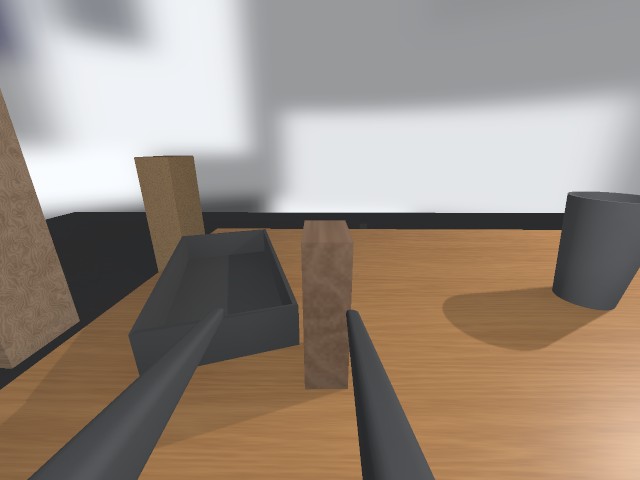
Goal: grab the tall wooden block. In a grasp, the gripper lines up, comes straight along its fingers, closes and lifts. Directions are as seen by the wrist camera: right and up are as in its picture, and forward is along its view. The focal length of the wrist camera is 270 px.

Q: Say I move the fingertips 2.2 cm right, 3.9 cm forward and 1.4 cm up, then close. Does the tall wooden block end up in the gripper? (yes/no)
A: yes
